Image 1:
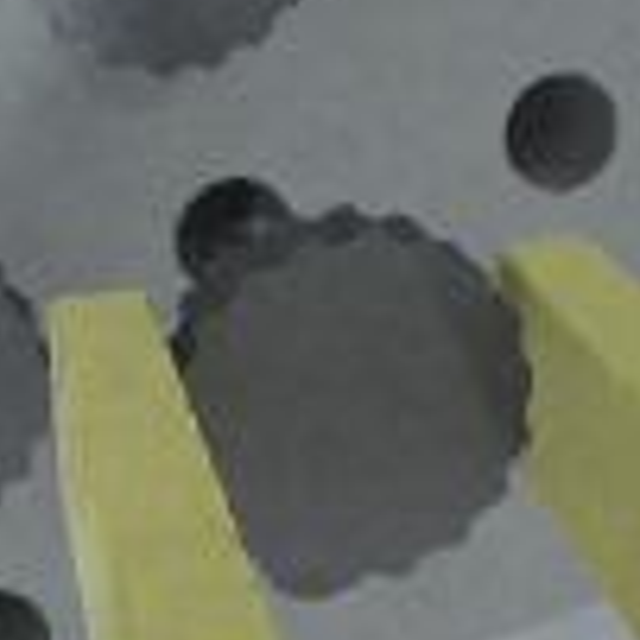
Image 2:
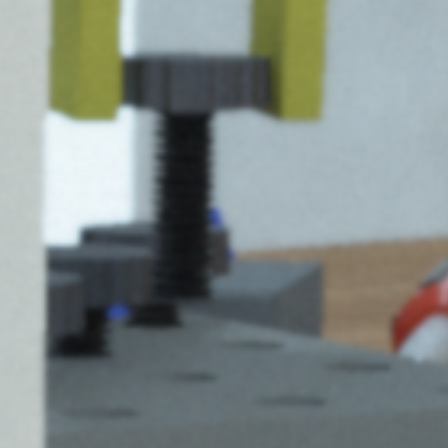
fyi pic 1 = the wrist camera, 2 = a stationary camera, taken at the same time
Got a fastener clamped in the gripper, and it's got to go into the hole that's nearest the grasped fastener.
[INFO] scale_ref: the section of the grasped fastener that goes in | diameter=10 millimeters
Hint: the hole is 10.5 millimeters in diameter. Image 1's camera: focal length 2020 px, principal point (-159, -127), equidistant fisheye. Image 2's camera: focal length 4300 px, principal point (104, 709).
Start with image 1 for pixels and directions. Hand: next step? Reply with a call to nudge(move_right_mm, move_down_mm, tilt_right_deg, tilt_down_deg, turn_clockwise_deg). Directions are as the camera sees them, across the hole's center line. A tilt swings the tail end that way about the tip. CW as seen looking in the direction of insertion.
nudge(0.1, 0.0, 0, 0, 0)
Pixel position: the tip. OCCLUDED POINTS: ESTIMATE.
(257, 272)
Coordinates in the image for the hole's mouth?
(235, 238)
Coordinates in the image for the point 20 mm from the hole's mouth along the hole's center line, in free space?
(281, 306)
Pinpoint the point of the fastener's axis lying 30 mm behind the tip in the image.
(341, 393)
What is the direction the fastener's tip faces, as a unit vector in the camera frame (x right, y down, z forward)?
[0.02, -0.07, 1.00]
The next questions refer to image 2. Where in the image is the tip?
(181, 301)
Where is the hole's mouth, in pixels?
(180, 377)
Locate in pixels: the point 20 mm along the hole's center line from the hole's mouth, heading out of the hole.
(182, 235)
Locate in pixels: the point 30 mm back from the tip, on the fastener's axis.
(185, 87)
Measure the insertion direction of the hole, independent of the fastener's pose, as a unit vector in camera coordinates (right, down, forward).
[-0.01, 0.98, 0.20]
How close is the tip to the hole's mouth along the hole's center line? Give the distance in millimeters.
11 mm
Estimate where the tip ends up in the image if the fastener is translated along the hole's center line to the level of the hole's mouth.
(180, 377)
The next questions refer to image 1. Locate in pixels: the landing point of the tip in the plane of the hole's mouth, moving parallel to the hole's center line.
(235, 238)
